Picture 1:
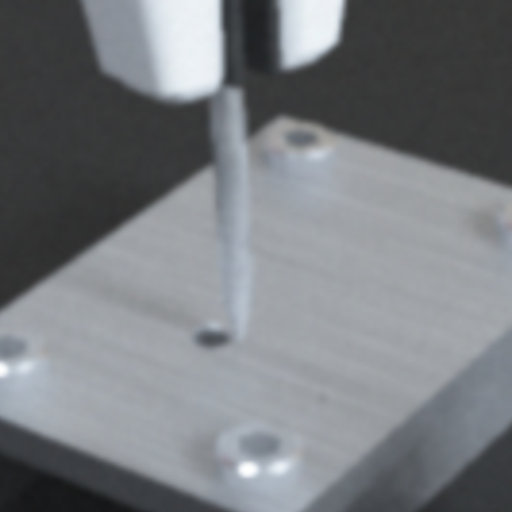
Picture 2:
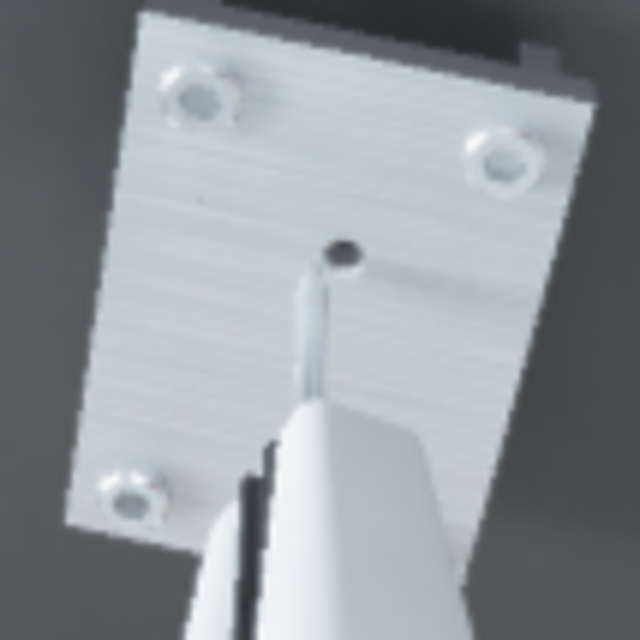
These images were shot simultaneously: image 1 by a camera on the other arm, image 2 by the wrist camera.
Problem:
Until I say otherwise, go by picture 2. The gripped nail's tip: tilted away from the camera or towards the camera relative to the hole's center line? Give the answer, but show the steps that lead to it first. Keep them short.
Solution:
If it were straight, the gripped nail would be seen about 38° from end-on
It's seen about 42° from end-on
Its back end leans 42 - 38 = 4° away from the camera, so its tip points towards the camera
So: Towards

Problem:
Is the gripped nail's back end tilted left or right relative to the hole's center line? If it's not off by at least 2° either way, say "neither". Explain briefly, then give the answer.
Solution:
Tip at [313, 259]
10 mm back along its center line: [311, 351]
If it were straight, that would be at [298, 343]
The difference has a component of 14.1 px right
At about 13.57 px/mm, that's 14.1 / 13.57 = 1.0 mm
Its back end leans asin(1.0 / 10) = 6° that way, so its tip points left
So: Right

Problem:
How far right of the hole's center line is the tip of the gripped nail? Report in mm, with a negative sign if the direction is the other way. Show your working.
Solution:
Tip at [313, 259], hole at [343, 257]
Gap along the axis ≈ 0.2 mm
Pushed straight in, it lands at [313, 258]
Its miss has a component of 29.6 px left
Scale that way ≈ 12.86 px/mm
Offset = 29.6 / 12.86 = 2.3 mm
So: -2.3

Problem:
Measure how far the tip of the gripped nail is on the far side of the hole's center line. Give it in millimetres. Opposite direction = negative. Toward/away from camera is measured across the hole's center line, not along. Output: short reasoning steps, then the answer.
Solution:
Picture 2: tip at [313, 259], hole at [343, 257]
Picture 1: tip at [239, 339], hole at [210, 335]
Let g be the gap along the axis, d the offset away from picture 2's camera, and s the offset to the right in picture 2
s ≈ -2.3 mm
In picture 2 it looks 0.6 mm out along the axis: 0.61 g + 0.79 d + 0.01 s = 0.6
In picture 1 it looks -0.3 mm out along the axis: 0.85 g + 0.45 d + 0.29 s = -0.3
Solving: g = 0.0 mm, d = 0.8 mm
So: 0.8

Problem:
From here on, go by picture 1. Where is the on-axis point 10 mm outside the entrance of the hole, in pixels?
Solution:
[210, 223]

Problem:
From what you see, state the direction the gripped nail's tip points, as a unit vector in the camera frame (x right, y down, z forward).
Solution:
[0.06, 0.91, 0.41]

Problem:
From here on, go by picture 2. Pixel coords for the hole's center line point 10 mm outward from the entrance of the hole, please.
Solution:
[330, 341]

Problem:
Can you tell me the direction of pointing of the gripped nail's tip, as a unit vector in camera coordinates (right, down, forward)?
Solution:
[0.03, -0.53, 0.85]

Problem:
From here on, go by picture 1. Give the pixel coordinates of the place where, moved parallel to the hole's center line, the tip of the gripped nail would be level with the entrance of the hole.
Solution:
[239, 340]
